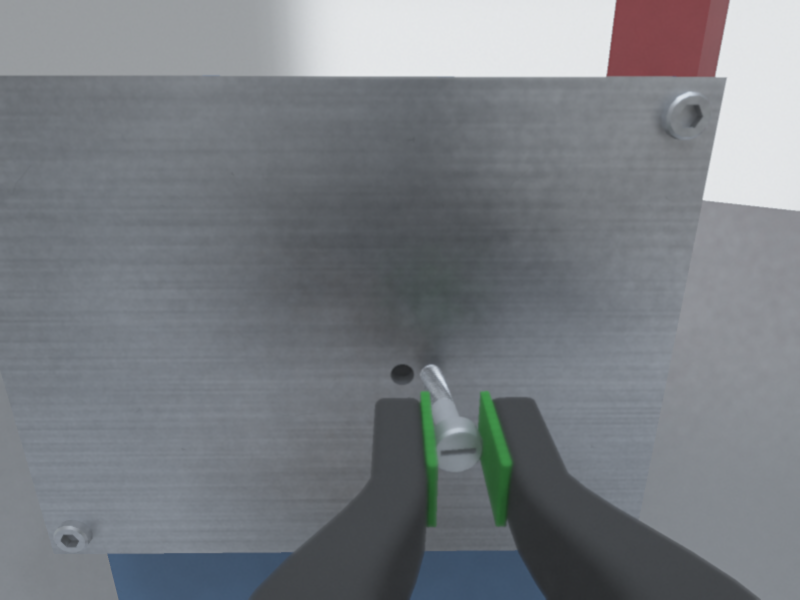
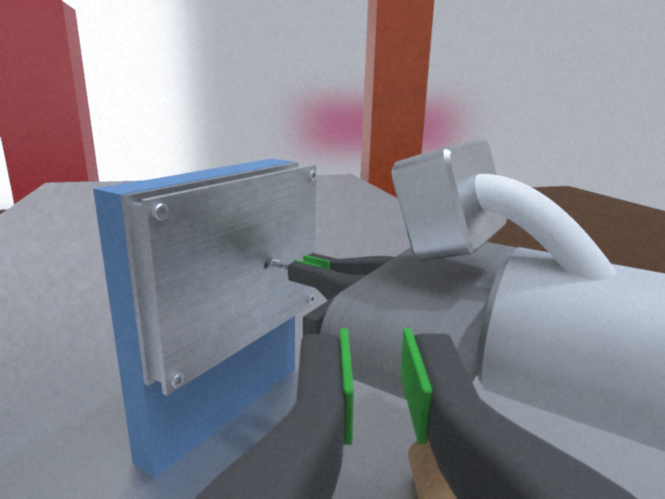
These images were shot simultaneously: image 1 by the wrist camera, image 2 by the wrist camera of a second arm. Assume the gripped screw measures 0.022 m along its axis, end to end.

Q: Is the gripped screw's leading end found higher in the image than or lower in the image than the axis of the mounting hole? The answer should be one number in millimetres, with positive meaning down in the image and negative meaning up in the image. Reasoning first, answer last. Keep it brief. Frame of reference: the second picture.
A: Tip at (272, 262), mounting hole at (266, 265)
Gap along the axis ≈ 0.4 mm
Pushed straight in, it lands at (272, 262)
Its miss has a component of 4.5 px up in the image
Scale that way ≈ 1.8 px/mm
Offset = 4.5 / 1.8 = 2.5 mm
Answer: -2.5

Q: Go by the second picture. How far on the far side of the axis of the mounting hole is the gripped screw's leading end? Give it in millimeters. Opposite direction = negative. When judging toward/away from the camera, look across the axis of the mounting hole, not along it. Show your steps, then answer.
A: The second picture: tip at (272, 262), mounting hole at (266, 265)
The first picture: tip at (430, 374), mounting hole at (402, 374)
Let g be the gap along the axis, d the offset away from the second picture's camera, and s the offset downward in the second picture
s ≈ -2.5 mm
In the second picture it looks 3.0 mm out along the axis: 0.8 g + 0.6 d = 3.0
In the first picture it looks 5.1 mm across the axis (right is positive): 0.88 d - 0.47 s = 5.1
Solving: g = 0.4 mm, d = 4.5 mm
Answer: +4.5

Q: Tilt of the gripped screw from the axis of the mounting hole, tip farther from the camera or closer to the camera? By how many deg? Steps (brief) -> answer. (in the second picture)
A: Tip at (272, 262)
10 mm back along its center line: (287, 266)
If it were straight, that would be at (286, 266)
The difference has a component of 1.1 px farther from the camera
At about 1.04 px/mm, that's 1.1 / 1.04 = 1.1 mm
Its rear end leans asin(1.1 / 10) = 6° that way, so its tip points closer to the camera
Answer: 6° closer

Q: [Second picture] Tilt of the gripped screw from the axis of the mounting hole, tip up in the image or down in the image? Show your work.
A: Tip at (272, 262)
10 mm back along its center line: (287, 266)
If it were straight, that would be at (286, 266)
The difference has a component of 0.7 px up in the image
At about 1.82 px/mm, that's 0.7 / 1.82 = 0.4 mm
Its rear end leans asin(0.4 / 10) = 2° that way, so its tip points down in the image
Answer: down
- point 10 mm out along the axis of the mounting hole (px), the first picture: (403, 404)
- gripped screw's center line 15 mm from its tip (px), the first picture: (447, 422)
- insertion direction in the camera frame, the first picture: [-0.01, -0.36, 0.93]
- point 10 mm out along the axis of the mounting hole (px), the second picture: (280, 269)
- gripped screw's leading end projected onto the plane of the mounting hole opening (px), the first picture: (430, 373)

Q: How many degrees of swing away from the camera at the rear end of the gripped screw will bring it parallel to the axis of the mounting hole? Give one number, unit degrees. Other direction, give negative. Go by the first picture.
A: -1
